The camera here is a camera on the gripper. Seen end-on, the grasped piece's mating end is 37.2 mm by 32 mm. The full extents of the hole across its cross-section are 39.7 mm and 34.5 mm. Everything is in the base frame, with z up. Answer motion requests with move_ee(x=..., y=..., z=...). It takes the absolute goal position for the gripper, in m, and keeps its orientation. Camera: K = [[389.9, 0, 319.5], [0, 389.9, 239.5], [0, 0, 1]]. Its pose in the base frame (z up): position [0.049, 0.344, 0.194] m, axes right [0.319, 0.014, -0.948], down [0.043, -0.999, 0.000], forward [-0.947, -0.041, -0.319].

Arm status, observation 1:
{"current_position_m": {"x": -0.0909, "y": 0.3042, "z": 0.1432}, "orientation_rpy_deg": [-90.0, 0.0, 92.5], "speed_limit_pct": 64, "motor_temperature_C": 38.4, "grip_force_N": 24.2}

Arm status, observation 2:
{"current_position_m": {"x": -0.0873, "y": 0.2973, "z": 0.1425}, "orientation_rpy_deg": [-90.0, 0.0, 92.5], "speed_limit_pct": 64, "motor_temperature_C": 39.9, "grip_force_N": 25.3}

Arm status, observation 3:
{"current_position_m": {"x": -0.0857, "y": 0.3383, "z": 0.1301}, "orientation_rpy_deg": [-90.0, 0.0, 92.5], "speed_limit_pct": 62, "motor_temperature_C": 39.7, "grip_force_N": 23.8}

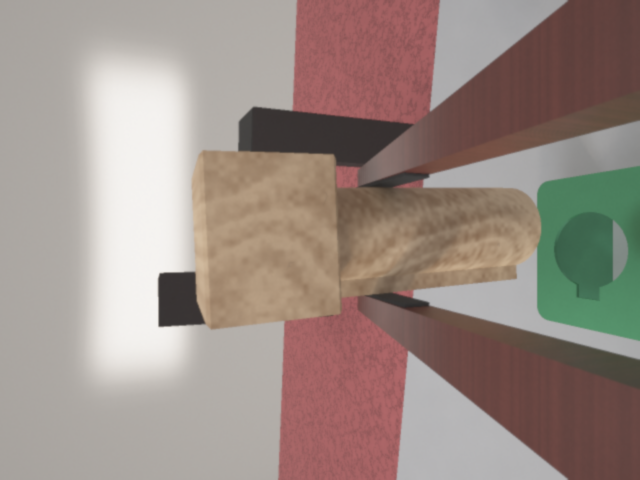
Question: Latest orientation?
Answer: [-90.0, 0.0, 92.5]
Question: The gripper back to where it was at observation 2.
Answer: move_ee(x=-0.0873, y=0.2973, z=0.1425)
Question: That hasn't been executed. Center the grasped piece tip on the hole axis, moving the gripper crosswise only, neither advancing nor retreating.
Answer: move_ee(x=-0.0871, y=0.3283, z=0.1301)
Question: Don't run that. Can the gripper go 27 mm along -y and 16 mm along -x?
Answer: move_ee(x=-0.1017, y=0.3113, z=0.1301)
